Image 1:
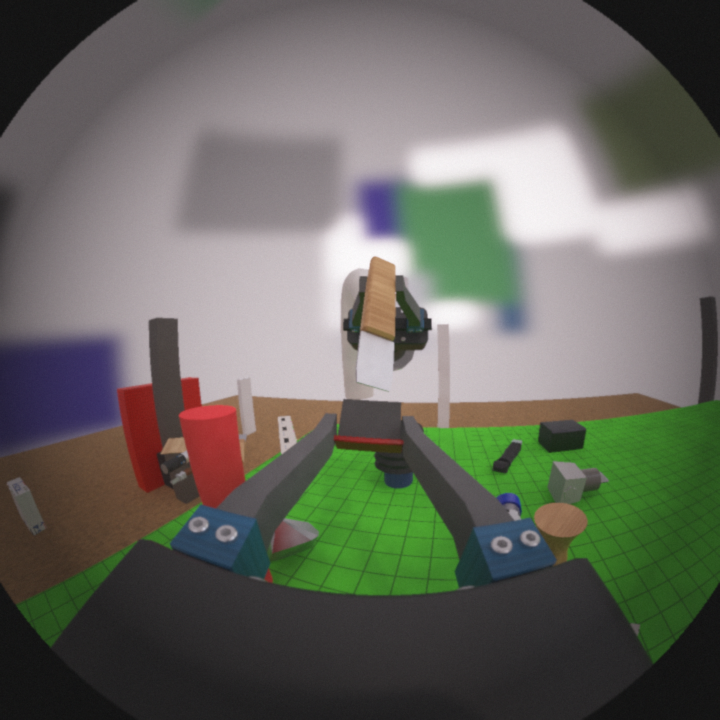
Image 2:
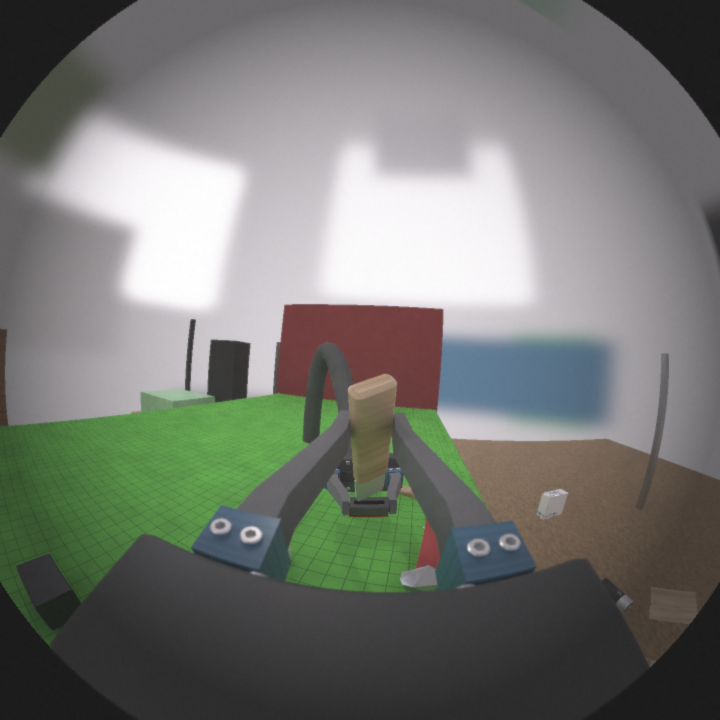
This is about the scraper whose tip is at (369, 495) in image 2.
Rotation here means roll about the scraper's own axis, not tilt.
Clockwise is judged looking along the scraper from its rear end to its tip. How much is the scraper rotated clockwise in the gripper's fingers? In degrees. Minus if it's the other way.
-31
